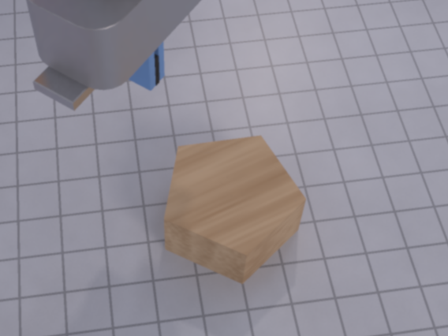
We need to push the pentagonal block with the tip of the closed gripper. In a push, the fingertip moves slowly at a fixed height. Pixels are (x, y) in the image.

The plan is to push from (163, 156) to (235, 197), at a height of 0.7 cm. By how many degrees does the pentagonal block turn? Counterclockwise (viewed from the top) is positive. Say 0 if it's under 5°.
-17
